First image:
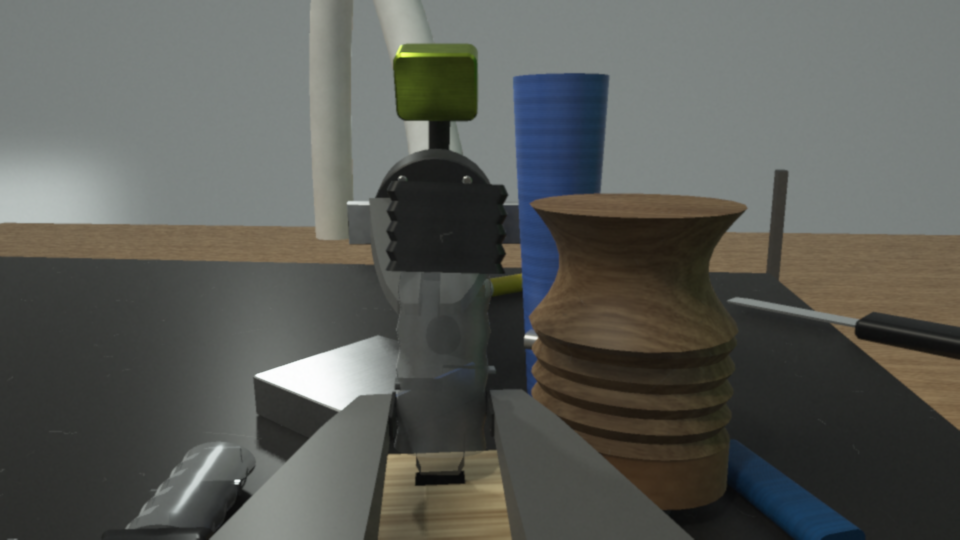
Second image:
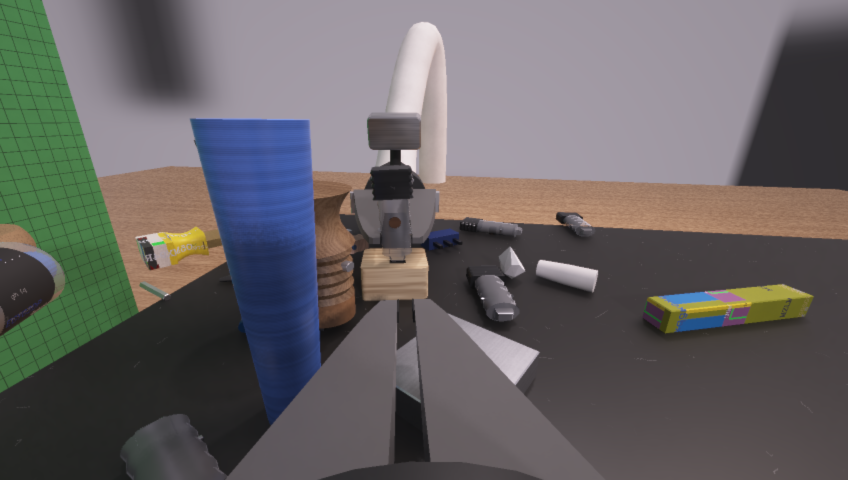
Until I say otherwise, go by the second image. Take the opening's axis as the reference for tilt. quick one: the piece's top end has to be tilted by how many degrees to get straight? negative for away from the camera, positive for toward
-6°

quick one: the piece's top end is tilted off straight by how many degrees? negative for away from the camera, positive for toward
+6°

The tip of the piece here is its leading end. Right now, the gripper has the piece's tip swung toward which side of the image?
Right
